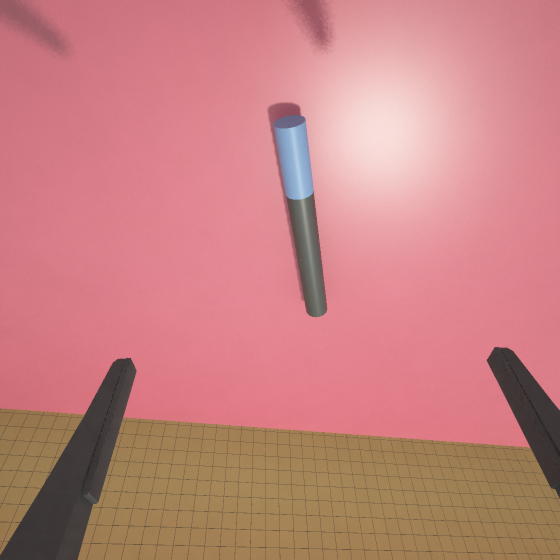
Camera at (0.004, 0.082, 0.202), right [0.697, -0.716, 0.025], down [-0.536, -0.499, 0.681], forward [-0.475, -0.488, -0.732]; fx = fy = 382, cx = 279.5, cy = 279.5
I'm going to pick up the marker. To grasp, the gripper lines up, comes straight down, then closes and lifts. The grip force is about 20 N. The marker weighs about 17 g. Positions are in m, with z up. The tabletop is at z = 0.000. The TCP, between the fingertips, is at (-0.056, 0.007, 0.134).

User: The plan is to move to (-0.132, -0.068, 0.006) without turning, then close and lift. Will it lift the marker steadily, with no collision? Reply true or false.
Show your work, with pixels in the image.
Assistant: Open fingertips: (218, 301) and (362, 297)
Their height above the table: 0.006 m
Way in: clear.
The fingers overlap it by 0.010 m from their tips.
Width at the pads: 0.015 m
Once gripped, the pads press on it head-on.
Weight: about 17 g
Center of mass: (305, 233), 0.062 m horizontally from the middle of where it's gripped
The pads can hold that.
Answer: true
